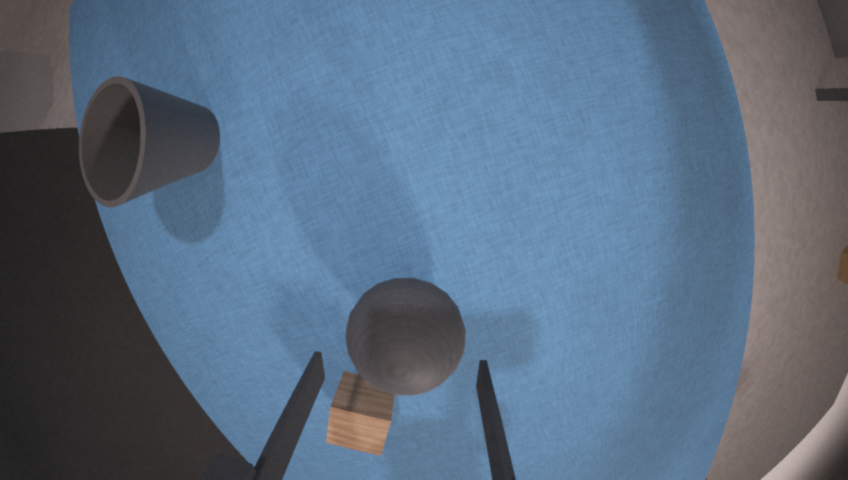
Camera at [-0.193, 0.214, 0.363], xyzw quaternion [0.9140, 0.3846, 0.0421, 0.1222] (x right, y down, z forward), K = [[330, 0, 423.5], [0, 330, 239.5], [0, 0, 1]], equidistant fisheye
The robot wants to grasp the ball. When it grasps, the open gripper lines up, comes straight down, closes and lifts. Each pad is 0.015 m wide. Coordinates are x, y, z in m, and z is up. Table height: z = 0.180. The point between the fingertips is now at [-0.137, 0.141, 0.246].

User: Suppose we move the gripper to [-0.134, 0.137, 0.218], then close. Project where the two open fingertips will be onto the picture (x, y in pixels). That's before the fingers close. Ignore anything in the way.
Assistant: [337, 341] and [467, 348]

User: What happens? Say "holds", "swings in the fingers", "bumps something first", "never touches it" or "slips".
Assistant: holds
